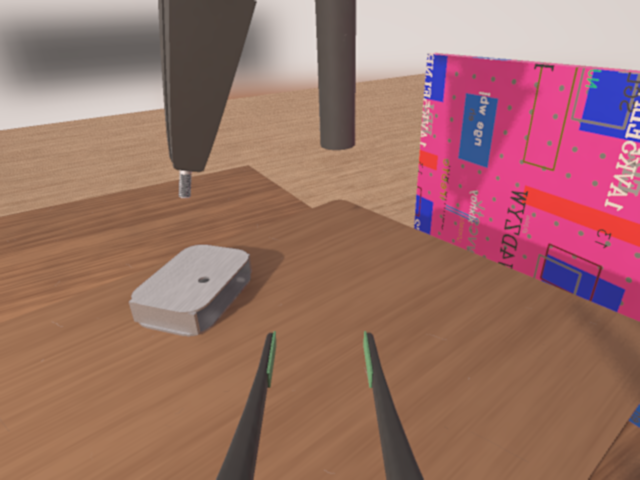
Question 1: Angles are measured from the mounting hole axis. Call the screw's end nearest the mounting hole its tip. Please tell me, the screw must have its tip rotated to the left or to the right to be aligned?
To the right.
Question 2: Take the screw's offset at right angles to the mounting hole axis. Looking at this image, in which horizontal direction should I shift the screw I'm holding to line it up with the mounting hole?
To the right.
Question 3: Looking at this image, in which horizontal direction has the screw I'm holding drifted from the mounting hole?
To the left.
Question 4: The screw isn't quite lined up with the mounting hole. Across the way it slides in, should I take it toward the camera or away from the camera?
away
